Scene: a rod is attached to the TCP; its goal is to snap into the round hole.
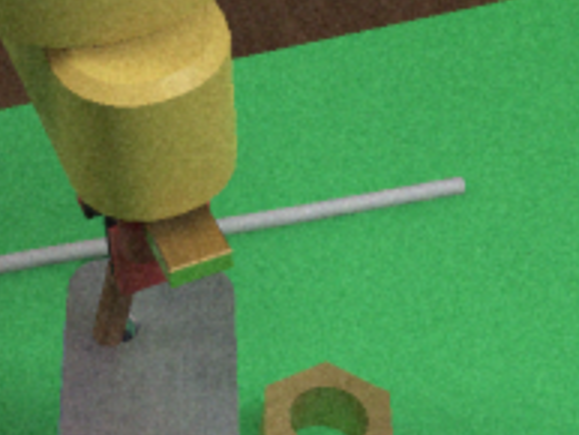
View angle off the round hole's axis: 39.8°
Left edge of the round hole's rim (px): [100, 326]
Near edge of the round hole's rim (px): [117, 340]
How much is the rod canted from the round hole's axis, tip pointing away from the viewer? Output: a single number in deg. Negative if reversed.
-4.3
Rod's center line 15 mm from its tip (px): [117, 294]
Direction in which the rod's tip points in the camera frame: [-0.16, 0.73, 0.67]
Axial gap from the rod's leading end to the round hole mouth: 1 mm
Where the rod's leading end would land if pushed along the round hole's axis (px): [107, 337]
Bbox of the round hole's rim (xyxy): [100, 313, 136, 340]
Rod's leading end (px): [107, 335]
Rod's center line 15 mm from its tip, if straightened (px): [109, 296]
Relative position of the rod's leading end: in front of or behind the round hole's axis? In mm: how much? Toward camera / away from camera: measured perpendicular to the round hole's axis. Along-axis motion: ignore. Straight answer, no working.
In front, 4 mm
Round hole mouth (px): [118, 326]
